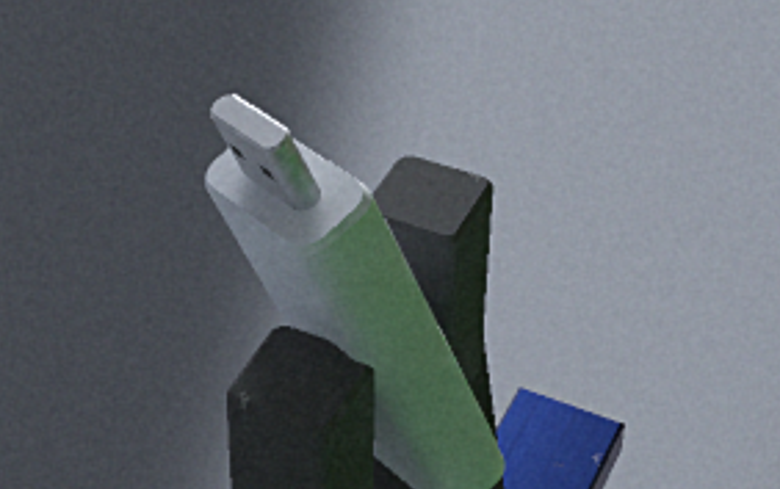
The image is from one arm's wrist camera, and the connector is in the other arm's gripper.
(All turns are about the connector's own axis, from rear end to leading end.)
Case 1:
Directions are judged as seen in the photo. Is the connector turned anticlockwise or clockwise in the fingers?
clockwise
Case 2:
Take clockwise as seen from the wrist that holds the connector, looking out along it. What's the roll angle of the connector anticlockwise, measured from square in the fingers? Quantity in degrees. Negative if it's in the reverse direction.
27
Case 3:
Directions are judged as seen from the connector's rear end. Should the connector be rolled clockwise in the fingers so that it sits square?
yes
